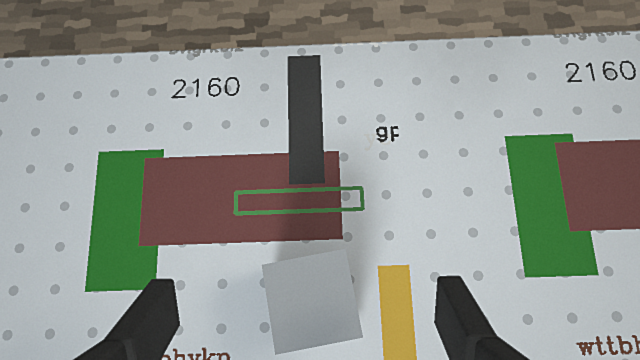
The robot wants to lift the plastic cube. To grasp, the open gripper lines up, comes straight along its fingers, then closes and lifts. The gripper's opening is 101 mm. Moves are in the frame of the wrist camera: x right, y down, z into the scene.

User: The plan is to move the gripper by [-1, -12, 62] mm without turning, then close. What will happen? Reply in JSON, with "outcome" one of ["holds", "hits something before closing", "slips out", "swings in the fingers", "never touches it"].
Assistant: {"outcome": "holds"}

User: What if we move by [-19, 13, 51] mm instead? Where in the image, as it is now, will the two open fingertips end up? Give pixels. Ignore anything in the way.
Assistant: [176, 296] and [370, 294]

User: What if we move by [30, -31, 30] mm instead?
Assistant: [264, 216] and [482, 213]

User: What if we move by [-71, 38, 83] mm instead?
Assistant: [107, 323] and [275, 322]

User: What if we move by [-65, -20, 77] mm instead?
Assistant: [113, 228] and [284, 226]

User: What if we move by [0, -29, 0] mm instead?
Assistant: [177, 229] and [435, 226]

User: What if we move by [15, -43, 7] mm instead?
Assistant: [219, 191] and [465, 188]
